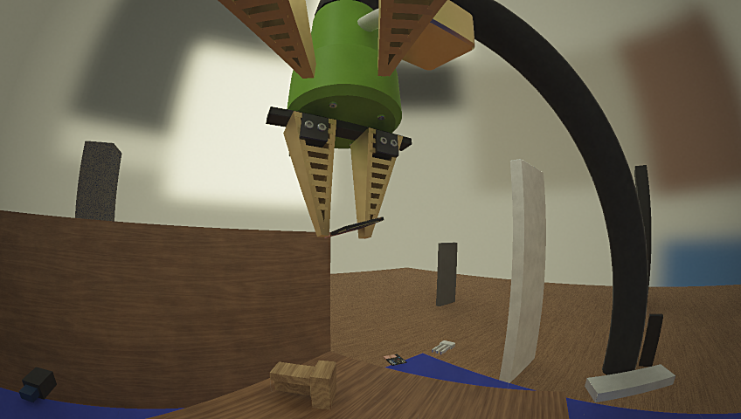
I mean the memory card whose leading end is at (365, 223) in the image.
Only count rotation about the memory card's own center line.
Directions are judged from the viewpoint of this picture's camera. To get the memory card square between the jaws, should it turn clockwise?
Yes

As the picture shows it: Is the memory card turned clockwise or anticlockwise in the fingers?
Anticlockwise
